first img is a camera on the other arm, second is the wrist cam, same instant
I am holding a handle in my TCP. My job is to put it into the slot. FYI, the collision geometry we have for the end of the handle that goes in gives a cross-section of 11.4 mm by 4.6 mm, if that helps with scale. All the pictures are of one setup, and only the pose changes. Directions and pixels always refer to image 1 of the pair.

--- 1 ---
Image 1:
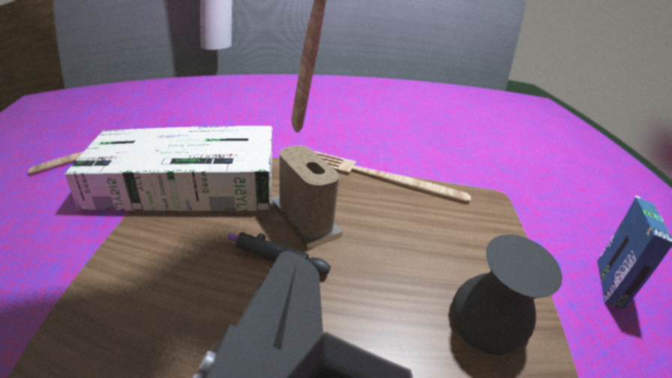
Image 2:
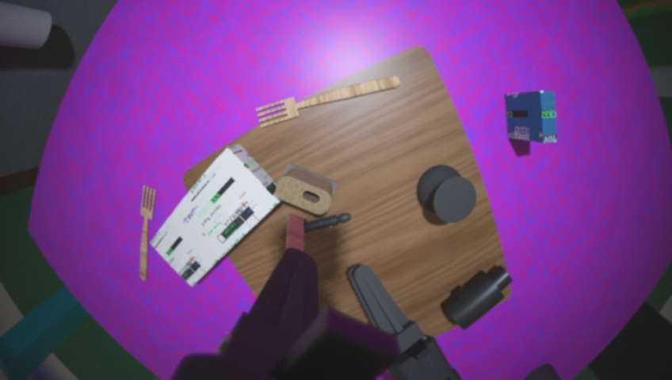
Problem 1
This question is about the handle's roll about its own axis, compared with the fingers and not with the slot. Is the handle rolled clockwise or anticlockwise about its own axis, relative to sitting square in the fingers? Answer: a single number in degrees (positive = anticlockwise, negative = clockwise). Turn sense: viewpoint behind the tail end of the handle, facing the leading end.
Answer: 0

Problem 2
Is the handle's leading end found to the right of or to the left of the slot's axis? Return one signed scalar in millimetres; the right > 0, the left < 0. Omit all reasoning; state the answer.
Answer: -12

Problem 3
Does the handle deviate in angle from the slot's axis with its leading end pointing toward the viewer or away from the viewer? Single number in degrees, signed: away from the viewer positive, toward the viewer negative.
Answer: +4

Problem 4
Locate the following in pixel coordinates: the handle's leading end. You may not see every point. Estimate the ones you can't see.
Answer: (295, 129)

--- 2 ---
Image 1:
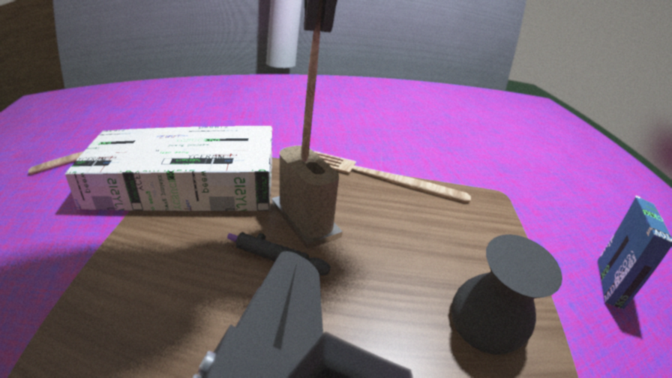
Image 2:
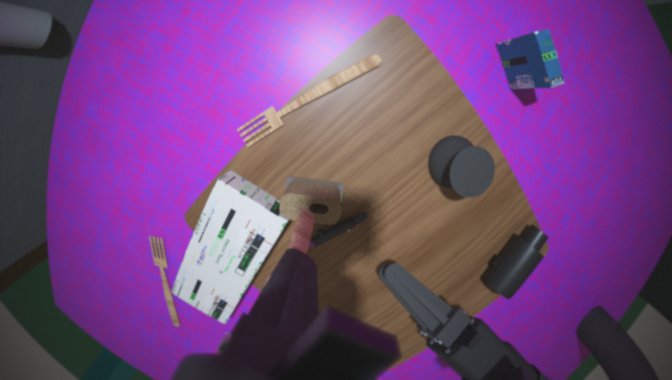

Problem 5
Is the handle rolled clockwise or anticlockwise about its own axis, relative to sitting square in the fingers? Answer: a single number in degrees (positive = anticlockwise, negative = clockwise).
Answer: -4

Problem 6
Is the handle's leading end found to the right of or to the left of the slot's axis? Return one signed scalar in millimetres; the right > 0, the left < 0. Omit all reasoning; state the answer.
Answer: -7

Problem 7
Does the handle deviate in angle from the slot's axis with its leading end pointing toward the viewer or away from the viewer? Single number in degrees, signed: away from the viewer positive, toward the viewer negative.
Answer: -2

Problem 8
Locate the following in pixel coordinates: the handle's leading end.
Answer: (304, 158)

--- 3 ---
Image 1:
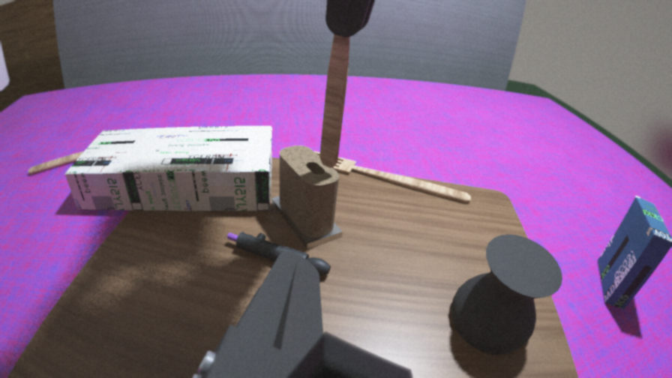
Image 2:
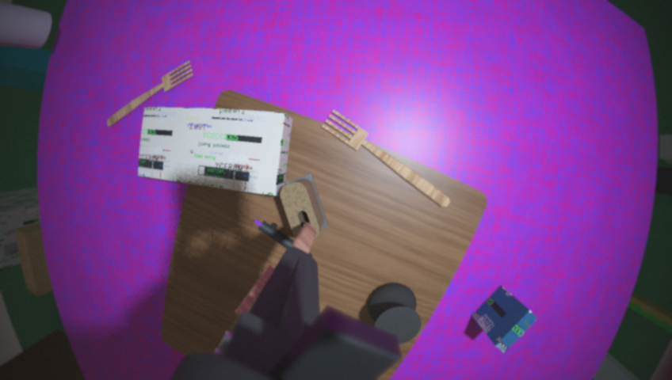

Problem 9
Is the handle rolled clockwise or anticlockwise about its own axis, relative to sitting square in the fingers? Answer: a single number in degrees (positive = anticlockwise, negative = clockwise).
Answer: -15

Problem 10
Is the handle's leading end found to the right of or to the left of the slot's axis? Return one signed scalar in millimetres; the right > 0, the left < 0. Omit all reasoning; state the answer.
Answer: +7

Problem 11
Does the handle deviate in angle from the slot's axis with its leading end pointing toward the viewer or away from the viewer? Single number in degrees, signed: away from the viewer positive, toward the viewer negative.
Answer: 0

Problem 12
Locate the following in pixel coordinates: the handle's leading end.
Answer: (327, 165)

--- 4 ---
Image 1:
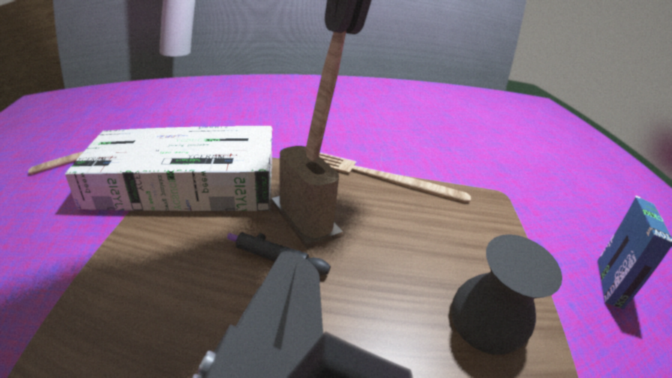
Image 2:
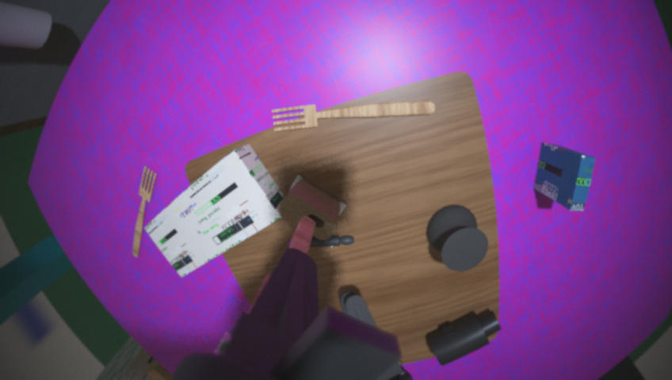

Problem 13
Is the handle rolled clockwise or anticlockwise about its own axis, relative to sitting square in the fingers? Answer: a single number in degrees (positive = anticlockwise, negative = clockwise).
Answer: +2

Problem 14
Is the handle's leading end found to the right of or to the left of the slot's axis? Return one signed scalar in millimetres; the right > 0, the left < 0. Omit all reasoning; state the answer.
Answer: -3

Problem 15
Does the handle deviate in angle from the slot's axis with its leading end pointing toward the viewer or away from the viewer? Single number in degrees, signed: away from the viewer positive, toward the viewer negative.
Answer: -5

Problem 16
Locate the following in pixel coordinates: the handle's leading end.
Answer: (310, 158)
